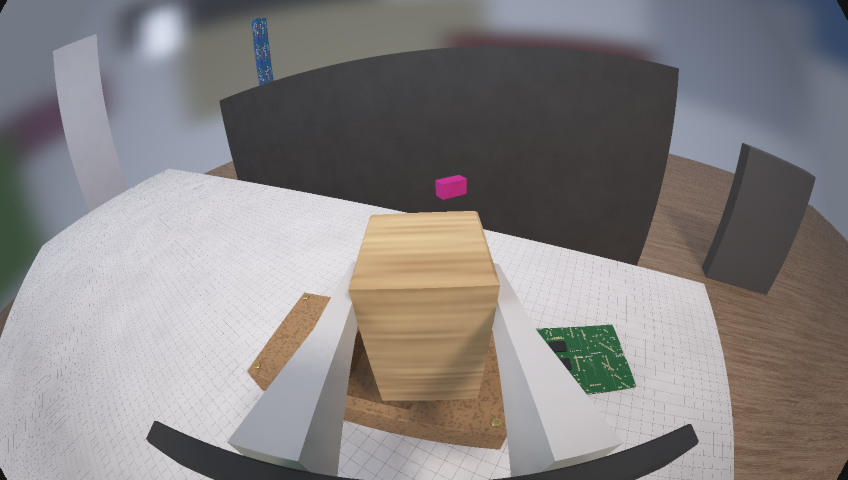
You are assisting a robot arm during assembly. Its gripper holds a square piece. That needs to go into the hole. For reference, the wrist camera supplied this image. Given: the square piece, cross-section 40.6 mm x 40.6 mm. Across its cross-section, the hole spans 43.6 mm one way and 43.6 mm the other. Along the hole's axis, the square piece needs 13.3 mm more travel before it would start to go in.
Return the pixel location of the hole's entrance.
[381, 365]
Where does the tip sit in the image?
[429, 363]
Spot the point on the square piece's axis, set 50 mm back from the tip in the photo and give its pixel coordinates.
[425, 285]
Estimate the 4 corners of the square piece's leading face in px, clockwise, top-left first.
[391, 332], [466, 330], [474, 396], [385, 399]
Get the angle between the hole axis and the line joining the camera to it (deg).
36°
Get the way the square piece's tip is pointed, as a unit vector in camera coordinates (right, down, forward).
[0.04, 0.83, 0.55]
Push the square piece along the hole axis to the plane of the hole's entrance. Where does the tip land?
[430, 377]
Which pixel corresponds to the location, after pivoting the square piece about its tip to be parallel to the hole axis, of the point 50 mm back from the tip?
[422, 282]
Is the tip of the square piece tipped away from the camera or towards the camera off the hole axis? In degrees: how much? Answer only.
Away, 2°
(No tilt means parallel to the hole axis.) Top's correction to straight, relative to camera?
2° away from the camera.
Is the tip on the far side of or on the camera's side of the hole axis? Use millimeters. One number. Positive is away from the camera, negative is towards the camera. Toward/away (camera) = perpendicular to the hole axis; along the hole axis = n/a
-13
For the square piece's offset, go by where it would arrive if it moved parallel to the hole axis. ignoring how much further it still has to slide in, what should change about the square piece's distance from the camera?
make it farther
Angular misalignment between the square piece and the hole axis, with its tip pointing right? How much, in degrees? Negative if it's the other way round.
-1
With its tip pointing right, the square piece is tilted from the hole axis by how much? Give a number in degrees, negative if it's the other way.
-1
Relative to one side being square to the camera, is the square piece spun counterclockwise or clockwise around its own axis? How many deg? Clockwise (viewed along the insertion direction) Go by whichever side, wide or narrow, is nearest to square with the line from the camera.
Clockwise, 2°
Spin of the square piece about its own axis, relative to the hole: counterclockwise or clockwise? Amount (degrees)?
Counterclockwise, 13°
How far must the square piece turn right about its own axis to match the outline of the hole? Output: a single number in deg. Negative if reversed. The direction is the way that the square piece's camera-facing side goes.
-13
